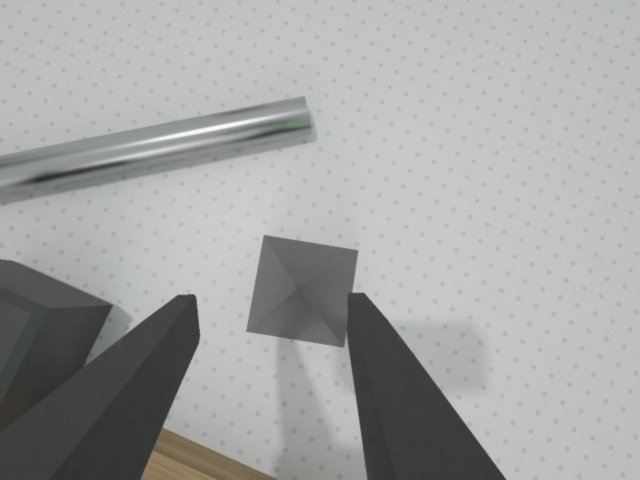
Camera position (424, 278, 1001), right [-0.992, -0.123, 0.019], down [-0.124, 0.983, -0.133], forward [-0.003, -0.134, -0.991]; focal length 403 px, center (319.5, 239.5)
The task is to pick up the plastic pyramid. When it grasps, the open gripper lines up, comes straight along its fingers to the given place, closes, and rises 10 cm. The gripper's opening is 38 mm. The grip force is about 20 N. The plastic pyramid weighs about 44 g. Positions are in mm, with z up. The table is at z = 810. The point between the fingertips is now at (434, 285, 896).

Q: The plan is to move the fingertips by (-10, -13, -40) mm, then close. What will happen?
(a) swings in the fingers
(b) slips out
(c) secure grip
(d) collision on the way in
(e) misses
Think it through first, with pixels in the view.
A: Open fingertips: (264, 276) and (370, 275)
Their height above the table: 46 mm
Way in: clear.
The fingers overlap it by 21 mm from their tips.
Width at the pads: 16 mm
Once gripped, the pads press on it about 20° from head-on.
Weight: about 44 g
Center of mass: (302, 289)
The pads can hold that.
Answer: c

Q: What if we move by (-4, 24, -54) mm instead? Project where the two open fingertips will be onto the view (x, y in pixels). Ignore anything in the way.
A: (237, 374) and (338, 373)

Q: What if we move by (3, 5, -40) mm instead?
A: (220, 322) and (328, 321)

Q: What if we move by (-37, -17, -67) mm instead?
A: (335, 279) and (424, 278)

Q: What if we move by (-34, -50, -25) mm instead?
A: (345, 174) and (457, 174)

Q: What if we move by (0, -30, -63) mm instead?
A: (252, 235) and (342, 235)

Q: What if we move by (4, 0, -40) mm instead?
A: (219, 309) and (327, 308)
